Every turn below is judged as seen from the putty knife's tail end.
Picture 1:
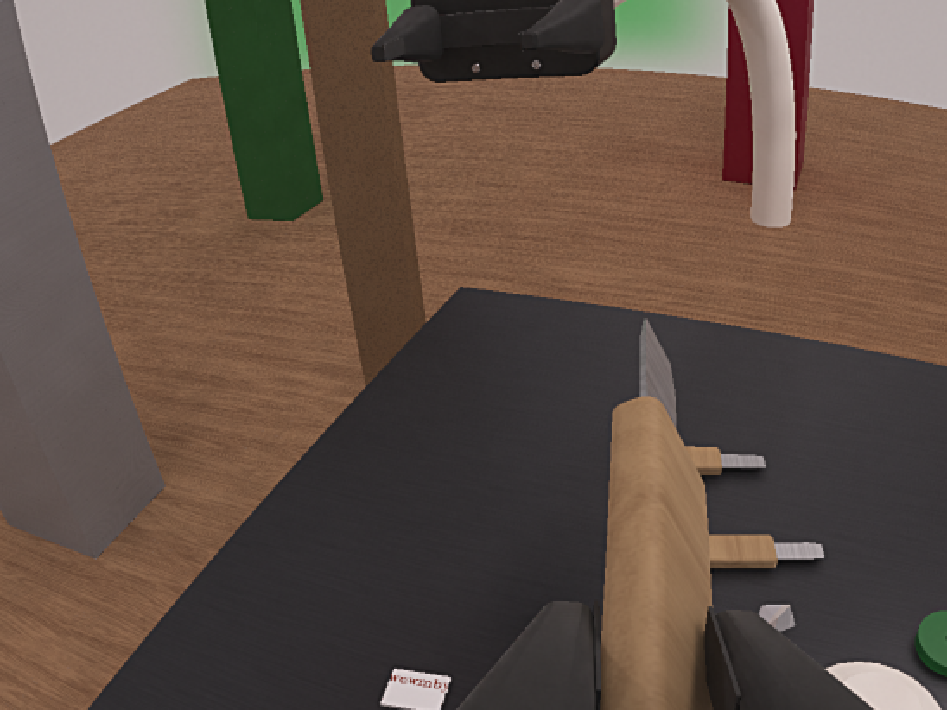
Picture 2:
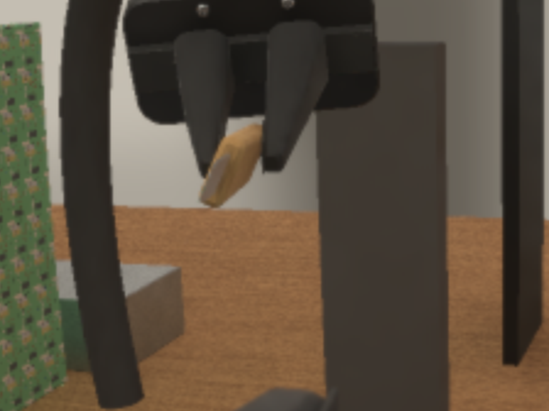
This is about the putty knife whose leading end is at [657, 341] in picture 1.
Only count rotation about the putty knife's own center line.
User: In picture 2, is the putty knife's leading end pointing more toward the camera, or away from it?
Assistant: toward
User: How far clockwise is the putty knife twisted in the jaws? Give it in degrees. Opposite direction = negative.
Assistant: -29
